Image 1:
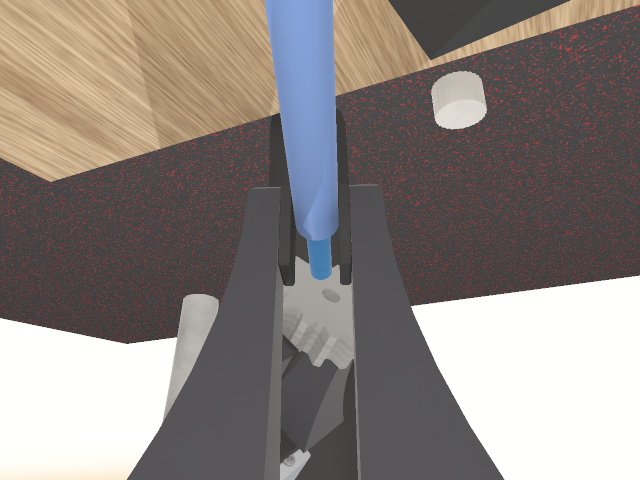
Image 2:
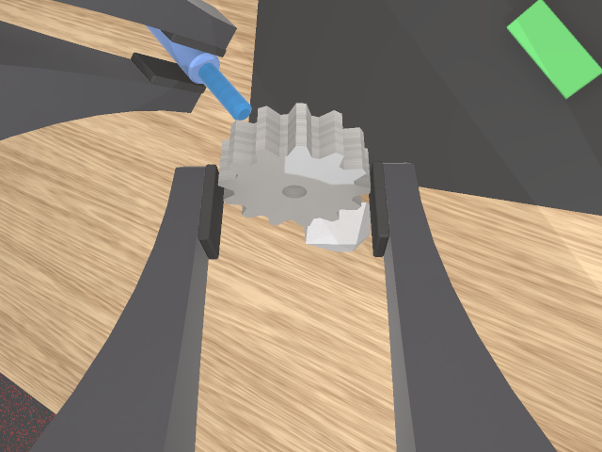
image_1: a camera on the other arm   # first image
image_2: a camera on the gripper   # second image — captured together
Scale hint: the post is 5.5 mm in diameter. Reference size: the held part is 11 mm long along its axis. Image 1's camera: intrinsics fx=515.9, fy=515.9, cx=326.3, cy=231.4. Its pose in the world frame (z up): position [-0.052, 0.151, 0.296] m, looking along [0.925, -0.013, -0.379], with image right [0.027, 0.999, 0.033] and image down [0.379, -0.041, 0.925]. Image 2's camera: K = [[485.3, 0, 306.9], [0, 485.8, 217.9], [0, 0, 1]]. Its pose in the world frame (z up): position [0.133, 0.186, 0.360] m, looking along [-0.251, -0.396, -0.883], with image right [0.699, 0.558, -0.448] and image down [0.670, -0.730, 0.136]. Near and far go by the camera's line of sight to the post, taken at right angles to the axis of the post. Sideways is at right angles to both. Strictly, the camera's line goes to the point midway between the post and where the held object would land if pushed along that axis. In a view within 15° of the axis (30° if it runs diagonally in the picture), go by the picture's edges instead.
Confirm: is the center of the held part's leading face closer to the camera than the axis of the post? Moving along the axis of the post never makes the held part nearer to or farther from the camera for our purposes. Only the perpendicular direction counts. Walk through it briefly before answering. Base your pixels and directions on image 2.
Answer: Image 2: leading end at (295,152), post at (244,114)
Image 1: leading end at (331,295), post at (321,272)
Let g be the gap along the axis, d the offset away from image 2's camera, and s the offset to the right in image 2
s ≈ 3.1 mm
In image 2 it looks 14.5 mm out along the axis: 0.76 g + 0.65 d - 0.01 s = 14.5
In image 1 it looks 6.6 mm out along the axis: 0.52 g - 0.8 d - 0.29 s = 6.6
Solving: g = 17.4 mm, d = 2.0 mm
Answer: no
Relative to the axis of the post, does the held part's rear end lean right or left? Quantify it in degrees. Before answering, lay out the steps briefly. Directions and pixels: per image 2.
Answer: Leading end at (295,152)
10 mm back along its center line: (294,187)
If it were straight, that would be at (319,179)
The difference has a component of 24.0 px left
At about 4.34 px/mm, that's 24.0 / 4.34 = 5.5 mm
Its rear end leans asin(5.5 / 10) = 33° that way, so its leading end points right
Answer: left, 33°
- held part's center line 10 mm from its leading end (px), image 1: (316,320)
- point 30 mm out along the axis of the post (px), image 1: (325,324)
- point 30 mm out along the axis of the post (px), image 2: (313,192)
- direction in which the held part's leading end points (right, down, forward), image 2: [0.00, -0.88, 0.48]
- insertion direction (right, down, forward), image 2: [-0.57, -0.68, 0.45]
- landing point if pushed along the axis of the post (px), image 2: (256,110)
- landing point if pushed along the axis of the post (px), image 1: (329,262)
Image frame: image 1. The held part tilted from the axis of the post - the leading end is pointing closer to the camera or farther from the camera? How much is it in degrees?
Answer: farther, 23°
